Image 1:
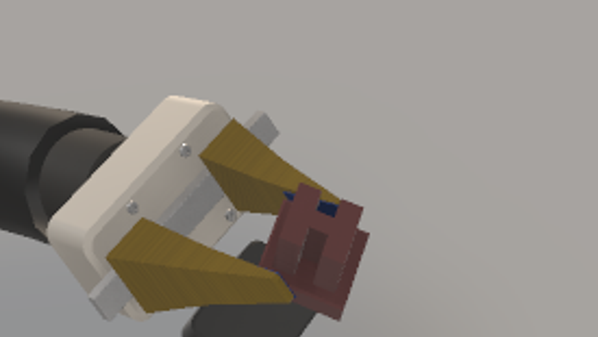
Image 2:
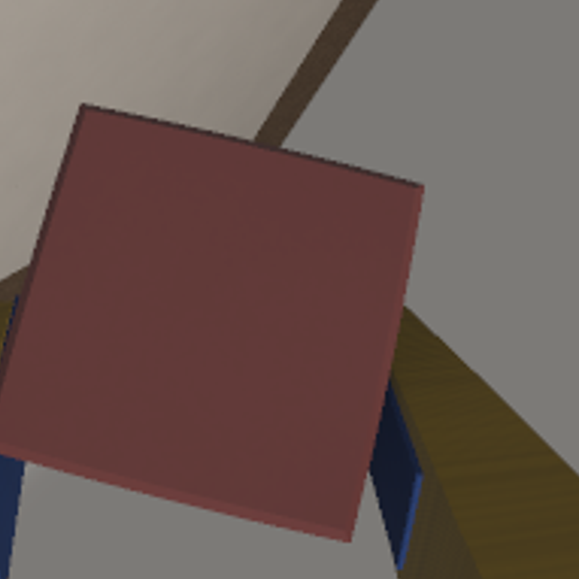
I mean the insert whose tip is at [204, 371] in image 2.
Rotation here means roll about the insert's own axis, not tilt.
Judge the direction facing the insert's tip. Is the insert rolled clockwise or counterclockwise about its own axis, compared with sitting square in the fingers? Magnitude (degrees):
counterclockwise, 18°
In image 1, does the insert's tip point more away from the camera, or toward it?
toward
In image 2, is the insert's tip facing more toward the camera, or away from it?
away
